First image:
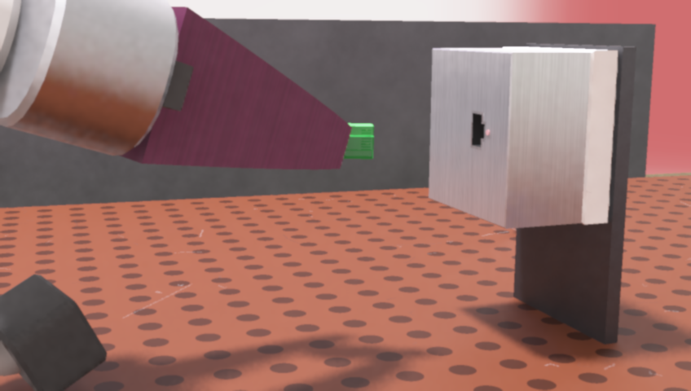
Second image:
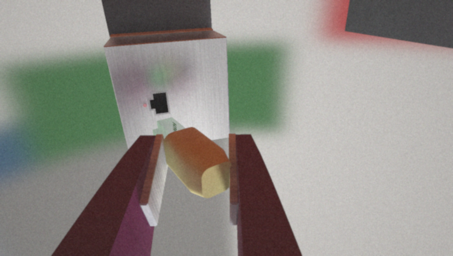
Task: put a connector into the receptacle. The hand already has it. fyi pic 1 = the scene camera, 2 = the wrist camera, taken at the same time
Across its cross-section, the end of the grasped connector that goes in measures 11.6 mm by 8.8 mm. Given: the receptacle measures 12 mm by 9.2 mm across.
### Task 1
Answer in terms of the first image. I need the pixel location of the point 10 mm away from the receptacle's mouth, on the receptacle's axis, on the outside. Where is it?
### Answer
x=452, y=130

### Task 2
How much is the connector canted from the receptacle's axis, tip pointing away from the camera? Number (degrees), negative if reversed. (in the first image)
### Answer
-19

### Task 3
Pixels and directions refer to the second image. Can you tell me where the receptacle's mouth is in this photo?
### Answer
x=160, y=103

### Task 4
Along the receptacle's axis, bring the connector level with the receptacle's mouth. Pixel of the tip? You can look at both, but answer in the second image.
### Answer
x=160, y=98

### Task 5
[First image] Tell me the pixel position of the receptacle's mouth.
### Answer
x=476, y=130

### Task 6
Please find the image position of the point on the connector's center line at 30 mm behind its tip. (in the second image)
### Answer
x=201, y=165

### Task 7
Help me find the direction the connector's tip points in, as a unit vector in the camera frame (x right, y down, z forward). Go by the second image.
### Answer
[-0.57, -0.37, 0.73]

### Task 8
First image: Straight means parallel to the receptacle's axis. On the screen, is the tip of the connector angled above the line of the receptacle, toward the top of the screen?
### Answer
No

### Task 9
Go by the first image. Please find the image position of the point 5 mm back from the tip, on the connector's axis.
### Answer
x=358, y=141

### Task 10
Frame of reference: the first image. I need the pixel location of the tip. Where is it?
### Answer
x=372, y=141

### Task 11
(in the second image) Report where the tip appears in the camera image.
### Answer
x=165, y=131

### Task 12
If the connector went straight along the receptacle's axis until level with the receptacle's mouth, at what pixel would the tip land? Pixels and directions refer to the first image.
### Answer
x=476, y=137

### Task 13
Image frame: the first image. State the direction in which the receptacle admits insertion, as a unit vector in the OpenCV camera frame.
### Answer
[0.94, -0.05, 0.35]

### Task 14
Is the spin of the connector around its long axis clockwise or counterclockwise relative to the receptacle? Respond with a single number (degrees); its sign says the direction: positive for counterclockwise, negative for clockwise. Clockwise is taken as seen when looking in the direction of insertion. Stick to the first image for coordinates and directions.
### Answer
-2
